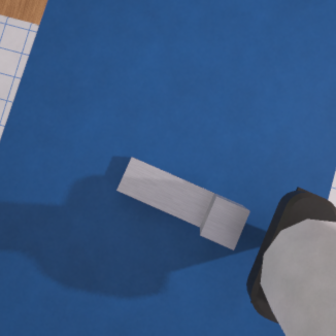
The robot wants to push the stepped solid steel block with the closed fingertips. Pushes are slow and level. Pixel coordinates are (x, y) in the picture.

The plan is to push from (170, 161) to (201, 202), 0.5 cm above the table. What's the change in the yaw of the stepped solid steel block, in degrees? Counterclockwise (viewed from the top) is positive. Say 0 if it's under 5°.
21
